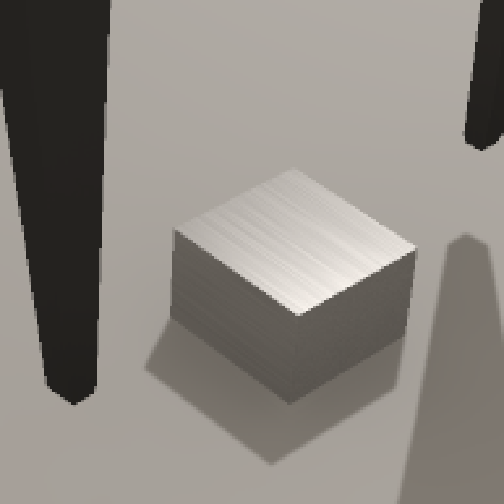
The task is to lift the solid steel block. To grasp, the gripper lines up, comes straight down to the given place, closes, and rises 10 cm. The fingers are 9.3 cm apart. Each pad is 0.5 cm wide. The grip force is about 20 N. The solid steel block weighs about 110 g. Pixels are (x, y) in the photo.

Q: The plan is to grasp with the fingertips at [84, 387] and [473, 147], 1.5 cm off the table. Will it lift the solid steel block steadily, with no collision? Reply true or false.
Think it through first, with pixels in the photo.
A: Way in: clear.
The fingers overlap it by 0.3 cm from their tips.
Width at the pads: 2.6 cm
Once gripped, the pads press on it head-on.
Weight: about 110 g
Center of mass: [291, 282], 0.0 cm horizontally from the middle of where it's gripped
The pads can hold that.
Answer: true
